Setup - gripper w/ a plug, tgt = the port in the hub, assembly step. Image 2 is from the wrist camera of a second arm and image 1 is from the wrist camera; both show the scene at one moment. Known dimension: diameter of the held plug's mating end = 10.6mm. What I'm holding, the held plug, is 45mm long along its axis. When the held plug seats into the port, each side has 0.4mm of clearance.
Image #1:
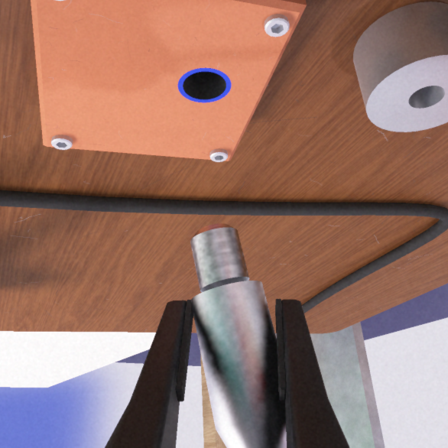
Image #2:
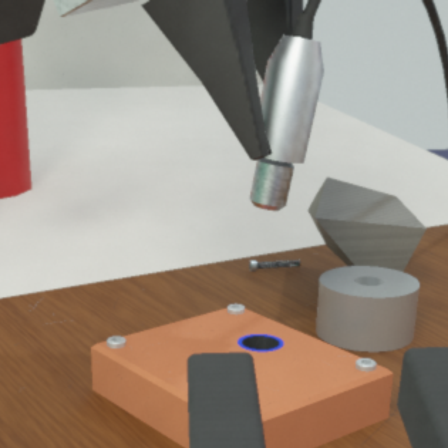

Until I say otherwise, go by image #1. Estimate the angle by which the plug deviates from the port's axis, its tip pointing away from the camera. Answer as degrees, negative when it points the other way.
-5

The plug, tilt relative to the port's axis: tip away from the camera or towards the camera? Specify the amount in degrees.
Towards, 5°

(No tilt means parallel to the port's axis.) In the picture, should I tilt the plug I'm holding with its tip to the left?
No

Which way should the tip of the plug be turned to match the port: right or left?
Right

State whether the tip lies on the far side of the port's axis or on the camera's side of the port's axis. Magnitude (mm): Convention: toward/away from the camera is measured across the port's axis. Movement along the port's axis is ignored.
0.0 mm

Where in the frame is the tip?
(212, 230)

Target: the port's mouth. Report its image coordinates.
(204, 86)

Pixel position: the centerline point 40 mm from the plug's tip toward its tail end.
(257, 427)

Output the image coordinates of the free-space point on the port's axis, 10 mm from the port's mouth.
(206, 116)

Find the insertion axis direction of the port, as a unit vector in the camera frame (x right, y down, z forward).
[-0.10, -0.86, 0.50]

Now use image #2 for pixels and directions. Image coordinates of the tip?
(266, 207)

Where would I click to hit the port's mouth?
(260, 342)

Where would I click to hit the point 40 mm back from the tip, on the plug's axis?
(297, 58)

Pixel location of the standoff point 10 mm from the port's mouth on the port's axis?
(261, 311)

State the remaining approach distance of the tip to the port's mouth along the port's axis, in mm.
40.9 mm

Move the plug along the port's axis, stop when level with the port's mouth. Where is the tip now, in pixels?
(260, 342)

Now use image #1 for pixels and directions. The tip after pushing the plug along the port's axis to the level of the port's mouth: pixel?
(204, 86)
